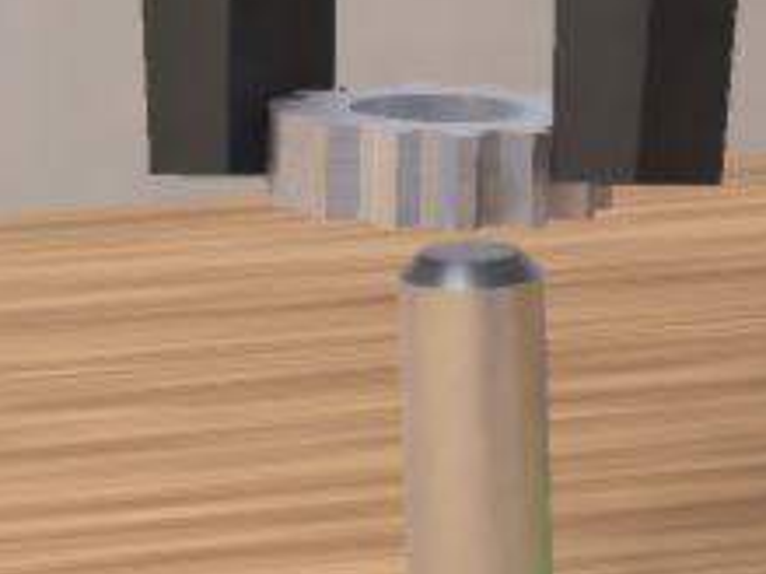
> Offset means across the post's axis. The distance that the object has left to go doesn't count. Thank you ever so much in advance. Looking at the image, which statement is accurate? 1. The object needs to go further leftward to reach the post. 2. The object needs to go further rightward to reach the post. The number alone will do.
2
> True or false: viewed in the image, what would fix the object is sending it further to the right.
True
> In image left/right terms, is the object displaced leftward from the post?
Yes
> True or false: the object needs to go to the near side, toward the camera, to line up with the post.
True
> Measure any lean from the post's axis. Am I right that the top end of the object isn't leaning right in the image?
No
